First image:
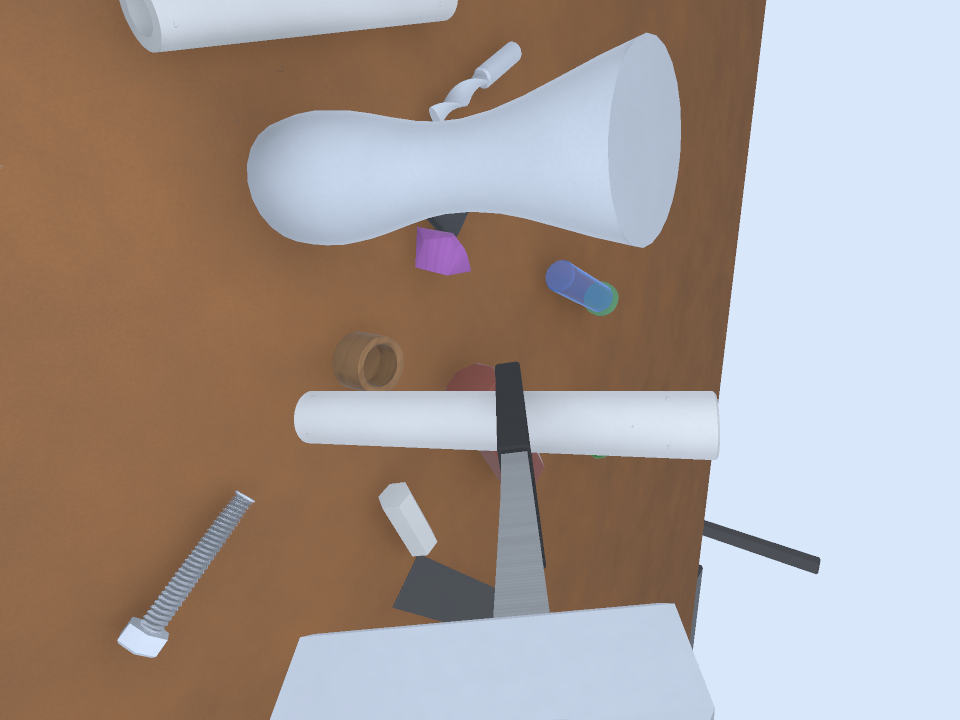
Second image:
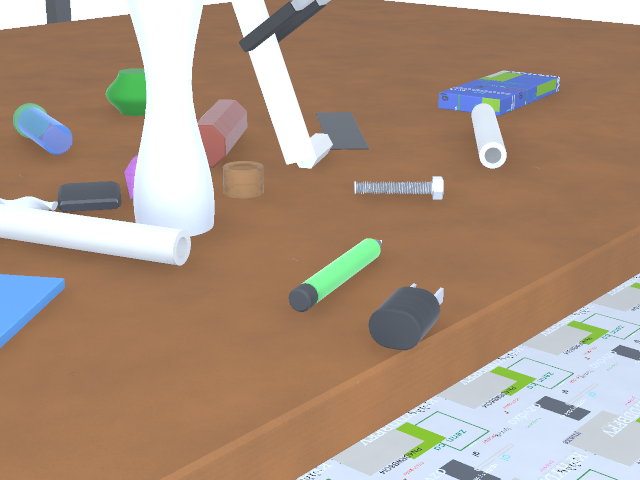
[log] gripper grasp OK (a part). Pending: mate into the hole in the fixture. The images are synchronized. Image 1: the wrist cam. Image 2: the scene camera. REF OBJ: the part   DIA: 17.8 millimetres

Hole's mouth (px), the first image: [382, 366]
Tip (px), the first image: [311, 416]
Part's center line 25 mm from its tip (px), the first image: [375, 418]
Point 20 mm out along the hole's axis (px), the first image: [416, 374]
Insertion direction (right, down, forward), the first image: [-0.79, -0.15, 0.60]
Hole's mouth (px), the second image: [243, 165]
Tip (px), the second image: [300, 159]
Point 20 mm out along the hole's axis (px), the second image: [242, 133]
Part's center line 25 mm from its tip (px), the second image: [287, 118]
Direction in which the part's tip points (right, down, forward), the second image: [0.31, 0.94, 0.16]
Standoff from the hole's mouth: 9.7 mm
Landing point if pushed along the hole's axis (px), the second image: [300, 175]
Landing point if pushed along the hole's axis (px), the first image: [295, 410]

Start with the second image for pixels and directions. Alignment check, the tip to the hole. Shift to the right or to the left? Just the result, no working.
Left

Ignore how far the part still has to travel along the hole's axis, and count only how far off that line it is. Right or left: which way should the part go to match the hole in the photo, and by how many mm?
Left, 34.4 mm

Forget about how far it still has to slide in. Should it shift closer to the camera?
No

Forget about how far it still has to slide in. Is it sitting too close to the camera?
Yes

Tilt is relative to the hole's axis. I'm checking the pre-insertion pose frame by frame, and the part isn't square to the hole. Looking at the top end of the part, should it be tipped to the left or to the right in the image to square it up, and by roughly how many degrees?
To the right, about 18°

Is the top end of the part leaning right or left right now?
Left

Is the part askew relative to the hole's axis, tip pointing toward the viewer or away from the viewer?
Toward
